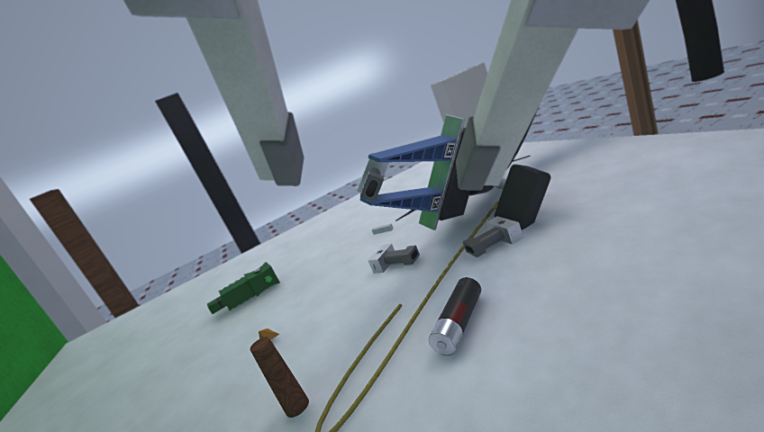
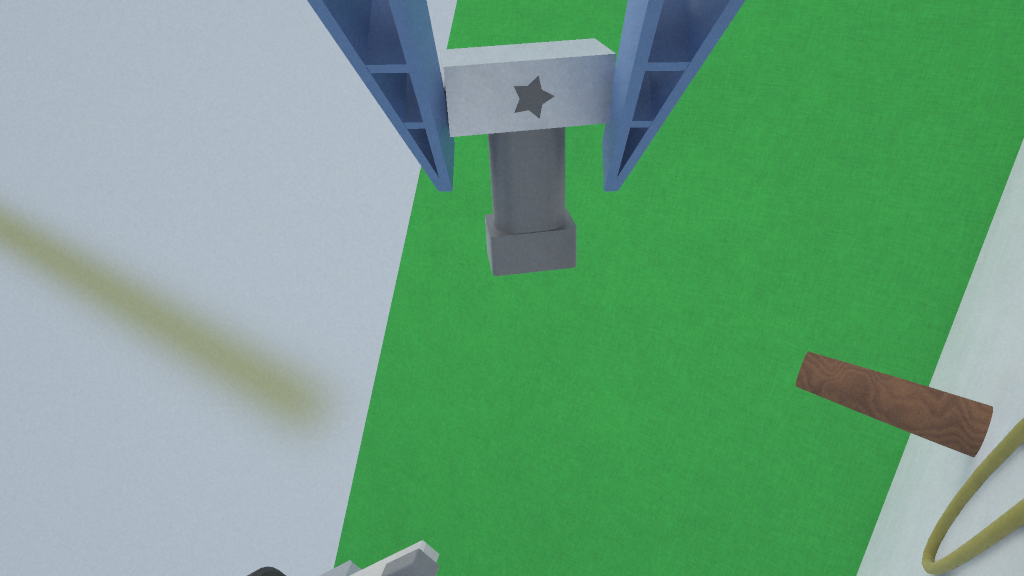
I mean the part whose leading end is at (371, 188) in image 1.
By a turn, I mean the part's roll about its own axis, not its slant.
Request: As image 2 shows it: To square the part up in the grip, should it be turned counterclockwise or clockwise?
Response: Clockwise
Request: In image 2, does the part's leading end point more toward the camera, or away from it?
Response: Away
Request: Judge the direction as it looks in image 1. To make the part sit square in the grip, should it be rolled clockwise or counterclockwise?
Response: Counterclockwise
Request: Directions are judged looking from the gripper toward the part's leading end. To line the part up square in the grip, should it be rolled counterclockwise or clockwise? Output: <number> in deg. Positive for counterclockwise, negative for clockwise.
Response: -10
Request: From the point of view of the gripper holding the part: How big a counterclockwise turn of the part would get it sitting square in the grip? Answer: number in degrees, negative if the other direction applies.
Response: -10
